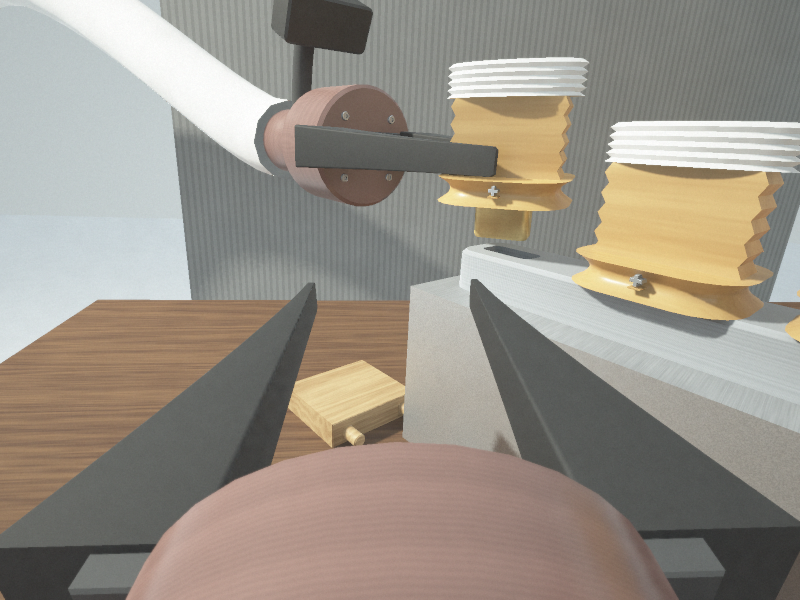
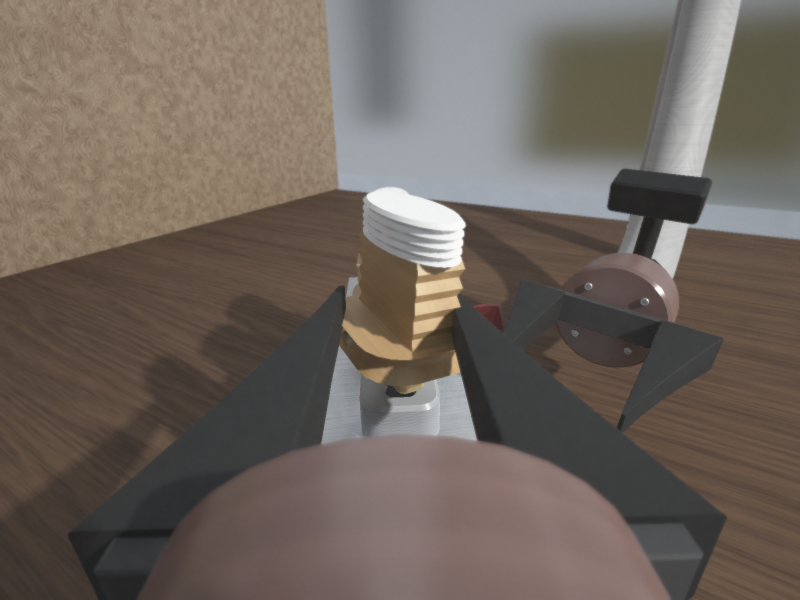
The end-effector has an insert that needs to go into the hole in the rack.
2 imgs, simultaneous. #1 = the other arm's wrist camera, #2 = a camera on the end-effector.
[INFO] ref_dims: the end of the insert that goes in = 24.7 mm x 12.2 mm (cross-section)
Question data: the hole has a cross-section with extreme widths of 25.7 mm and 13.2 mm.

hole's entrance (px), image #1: [511, 252]
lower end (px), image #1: [501, 236]
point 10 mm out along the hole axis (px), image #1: [513, 230]
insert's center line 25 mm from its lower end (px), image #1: [506, 181]
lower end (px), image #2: [399, 376]
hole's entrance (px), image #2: [399, 379]
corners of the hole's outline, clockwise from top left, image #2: [384, 363], [412, 362], [417, 396], [385, 397]
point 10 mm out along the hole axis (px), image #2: [399, 360]
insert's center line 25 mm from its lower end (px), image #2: [402, 324]
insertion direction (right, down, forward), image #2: [0.01, 0.91, 0.42]
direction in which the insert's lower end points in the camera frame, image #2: [-0.05, 0.91, 0.42]
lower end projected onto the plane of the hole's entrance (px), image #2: [399, 388]
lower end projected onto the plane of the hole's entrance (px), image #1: [500, 249]
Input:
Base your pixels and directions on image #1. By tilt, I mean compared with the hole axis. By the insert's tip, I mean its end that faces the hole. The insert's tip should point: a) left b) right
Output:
a
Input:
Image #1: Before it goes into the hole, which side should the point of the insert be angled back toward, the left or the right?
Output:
It should be angled back toward the left.
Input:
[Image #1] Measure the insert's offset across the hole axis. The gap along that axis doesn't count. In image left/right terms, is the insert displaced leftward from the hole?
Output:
Yes
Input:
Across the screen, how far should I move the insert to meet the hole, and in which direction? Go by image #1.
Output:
5.2 mm to the right
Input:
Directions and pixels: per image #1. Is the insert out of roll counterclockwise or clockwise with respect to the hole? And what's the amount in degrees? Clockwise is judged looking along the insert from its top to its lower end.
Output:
25 degrees counterclockwise
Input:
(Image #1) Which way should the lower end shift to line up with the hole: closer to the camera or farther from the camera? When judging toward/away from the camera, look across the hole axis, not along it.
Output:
closer
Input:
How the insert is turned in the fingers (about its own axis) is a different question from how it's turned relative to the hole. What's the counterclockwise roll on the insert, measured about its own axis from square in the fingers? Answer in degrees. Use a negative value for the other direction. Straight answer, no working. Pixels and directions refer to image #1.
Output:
27
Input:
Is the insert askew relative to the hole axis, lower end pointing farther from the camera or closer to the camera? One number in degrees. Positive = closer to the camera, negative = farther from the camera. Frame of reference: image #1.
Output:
-3
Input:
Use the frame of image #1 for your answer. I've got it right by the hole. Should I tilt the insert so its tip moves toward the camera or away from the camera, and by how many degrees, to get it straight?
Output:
Tip toward the camera, 3°
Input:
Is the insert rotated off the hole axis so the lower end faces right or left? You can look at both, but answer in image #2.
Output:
left
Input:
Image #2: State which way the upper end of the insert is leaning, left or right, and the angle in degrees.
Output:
Right, 4 degrees
